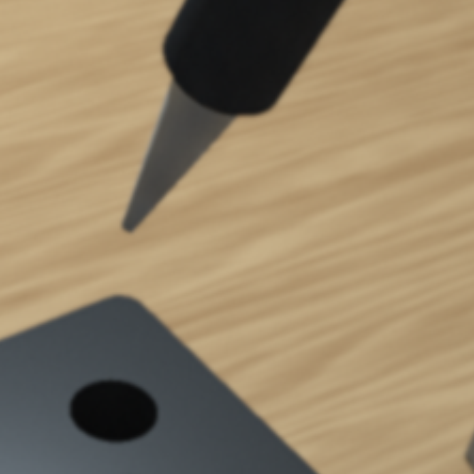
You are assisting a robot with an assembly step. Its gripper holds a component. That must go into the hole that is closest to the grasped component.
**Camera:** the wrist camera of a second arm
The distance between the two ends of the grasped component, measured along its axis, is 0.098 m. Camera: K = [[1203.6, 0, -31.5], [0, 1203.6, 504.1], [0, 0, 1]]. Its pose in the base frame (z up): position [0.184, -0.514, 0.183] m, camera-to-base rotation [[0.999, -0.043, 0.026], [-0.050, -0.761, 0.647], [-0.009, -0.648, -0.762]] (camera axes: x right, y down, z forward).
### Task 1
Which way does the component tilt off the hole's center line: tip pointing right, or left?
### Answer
left
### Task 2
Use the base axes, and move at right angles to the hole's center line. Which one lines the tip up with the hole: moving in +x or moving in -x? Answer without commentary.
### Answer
+x
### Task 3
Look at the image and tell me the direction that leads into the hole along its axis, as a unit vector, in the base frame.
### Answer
[0.00, 0.00, -1.00]
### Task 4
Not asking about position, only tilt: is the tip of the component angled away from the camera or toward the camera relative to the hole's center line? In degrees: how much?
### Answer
away, 8°
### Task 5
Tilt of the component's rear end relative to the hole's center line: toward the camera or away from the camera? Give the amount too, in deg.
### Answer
toward, 8°
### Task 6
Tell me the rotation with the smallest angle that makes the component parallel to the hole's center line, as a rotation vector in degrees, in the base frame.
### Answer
[-11, -17, 0]
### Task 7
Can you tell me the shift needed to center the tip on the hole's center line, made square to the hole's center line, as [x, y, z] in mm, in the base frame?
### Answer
[0.6, -1.0, 0.0]
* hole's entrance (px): [113, 410]
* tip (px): [128, 226]
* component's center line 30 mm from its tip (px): [245, 28]
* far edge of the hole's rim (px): [117, 379]
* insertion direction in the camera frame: [0.01, 0.65, 0.76]
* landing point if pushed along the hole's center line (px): [108, 405]
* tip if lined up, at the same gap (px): [134, 231]
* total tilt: 20°
